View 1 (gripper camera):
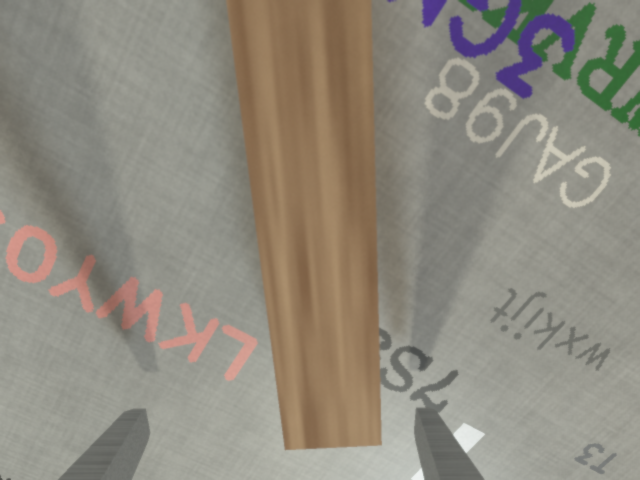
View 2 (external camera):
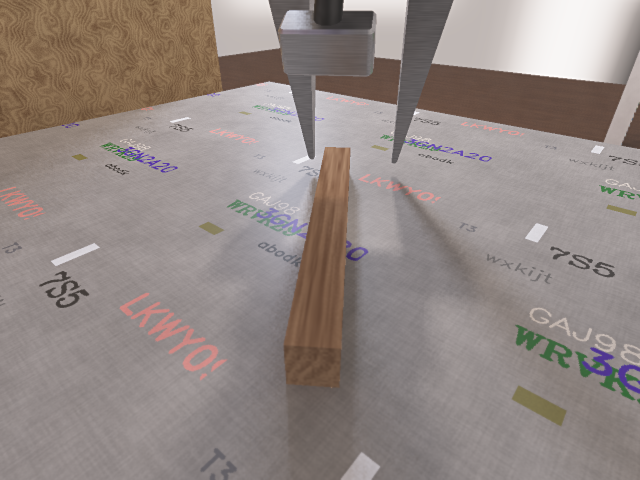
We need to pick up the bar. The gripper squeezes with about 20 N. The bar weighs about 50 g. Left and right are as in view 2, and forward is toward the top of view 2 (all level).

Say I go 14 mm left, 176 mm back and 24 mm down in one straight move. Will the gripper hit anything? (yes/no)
yes
